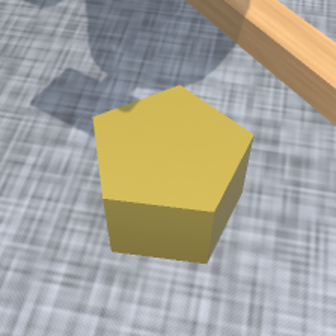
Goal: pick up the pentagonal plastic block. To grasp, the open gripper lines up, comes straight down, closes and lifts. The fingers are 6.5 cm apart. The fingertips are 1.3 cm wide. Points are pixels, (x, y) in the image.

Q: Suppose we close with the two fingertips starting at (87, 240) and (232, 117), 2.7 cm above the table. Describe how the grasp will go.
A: It's held firmly, and lifts cleanly.
